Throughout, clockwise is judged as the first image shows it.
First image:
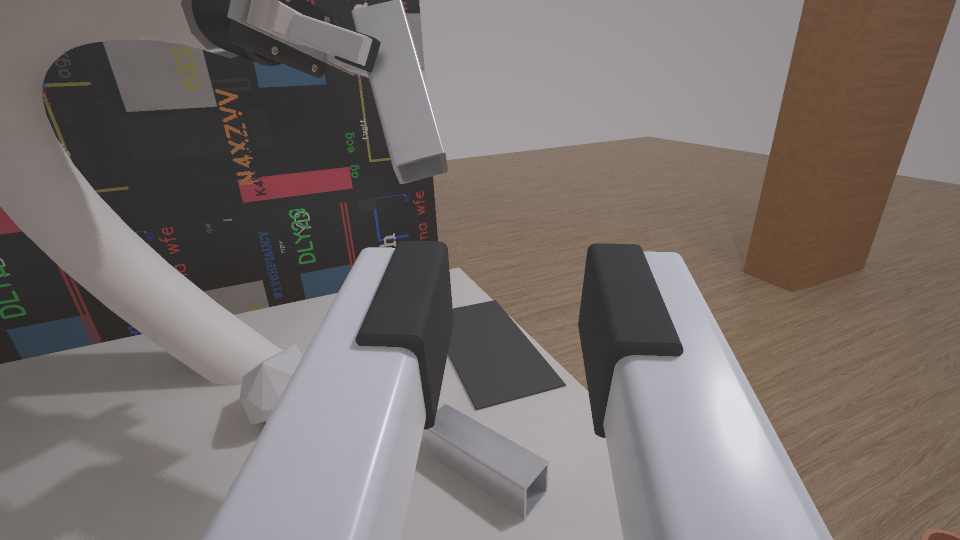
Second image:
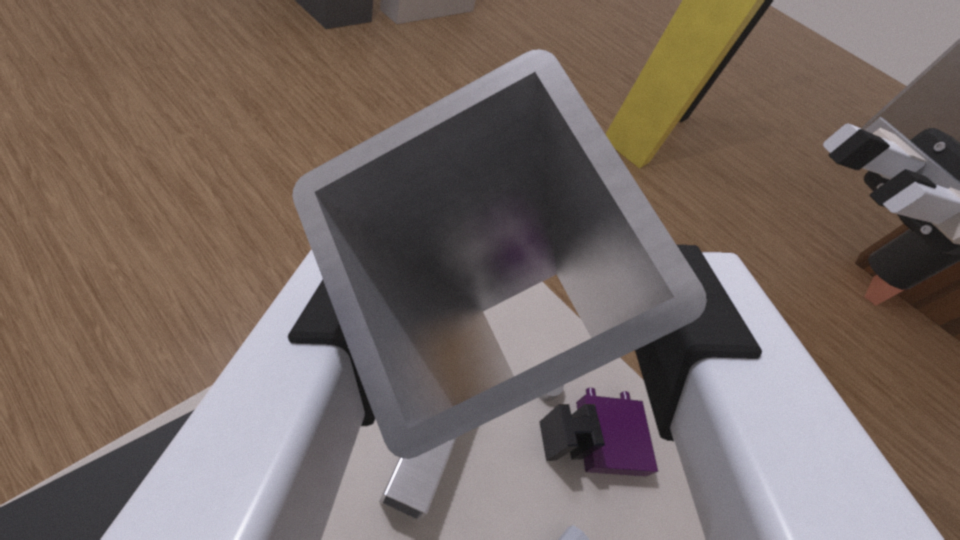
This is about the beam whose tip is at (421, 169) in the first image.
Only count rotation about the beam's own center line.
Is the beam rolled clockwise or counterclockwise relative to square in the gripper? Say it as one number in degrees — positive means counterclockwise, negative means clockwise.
-28
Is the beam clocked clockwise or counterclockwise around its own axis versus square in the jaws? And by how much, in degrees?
28 degrees clockwise
